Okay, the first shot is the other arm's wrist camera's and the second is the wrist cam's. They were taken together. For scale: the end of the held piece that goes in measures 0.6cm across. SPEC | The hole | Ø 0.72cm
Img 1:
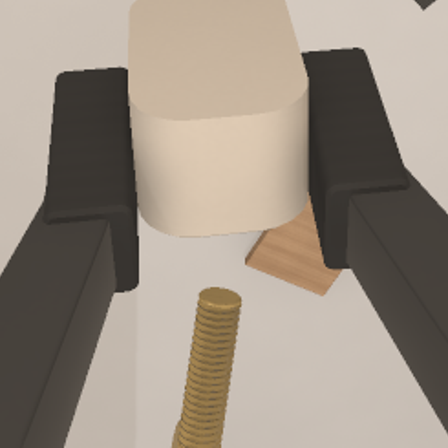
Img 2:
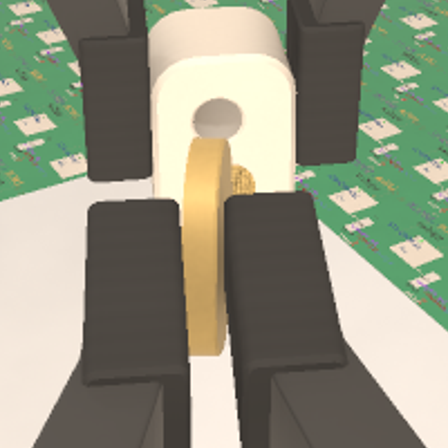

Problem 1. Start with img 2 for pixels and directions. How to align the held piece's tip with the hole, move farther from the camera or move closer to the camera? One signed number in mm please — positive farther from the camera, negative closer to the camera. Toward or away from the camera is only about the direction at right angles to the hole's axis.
0.4
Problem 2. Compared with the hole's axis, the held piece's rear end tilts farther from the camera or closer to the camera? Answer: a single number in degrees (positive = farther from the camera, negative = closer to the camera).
-22
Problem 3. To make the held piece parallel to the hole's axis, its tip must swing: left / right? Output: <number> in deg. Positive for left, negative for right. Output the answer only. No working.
8
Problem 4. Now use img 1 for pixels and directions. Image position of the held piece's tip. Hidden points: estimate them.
[220, 295]
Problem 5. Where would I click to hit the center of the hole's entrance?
[213, 184]
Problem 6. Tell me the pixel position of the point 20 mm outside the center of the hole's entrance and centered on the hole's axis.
[219, 306]
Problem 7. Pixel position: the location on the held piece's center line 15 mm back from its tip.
[204, 406]
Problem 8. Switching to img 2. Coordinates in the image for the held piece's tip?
[233, 185]
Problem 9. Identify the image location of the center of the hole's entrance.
[218, 121]
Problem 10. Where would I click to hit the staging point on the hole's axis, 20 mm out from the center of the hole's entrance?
[234, 198]
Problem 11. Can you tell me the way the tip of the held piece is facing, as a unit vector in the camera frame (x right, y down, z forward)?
[0.03, -0.09, 1.00]
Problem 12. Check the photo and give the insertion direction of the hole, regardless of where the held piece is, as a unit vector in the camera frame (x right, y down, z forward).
[-0.18, -0.42, 0.89]
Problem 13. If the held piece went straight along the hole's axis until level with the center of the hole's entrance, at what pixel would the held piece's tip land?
[219, 119]
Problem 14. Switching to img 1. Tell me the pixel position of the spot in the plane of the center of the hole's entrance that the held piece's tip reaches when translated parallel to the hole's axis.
[215, 186]
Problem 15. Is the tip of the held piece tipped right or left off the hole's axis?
Right
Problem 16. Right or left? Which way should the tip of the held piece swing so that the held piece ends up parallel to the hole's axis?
Left
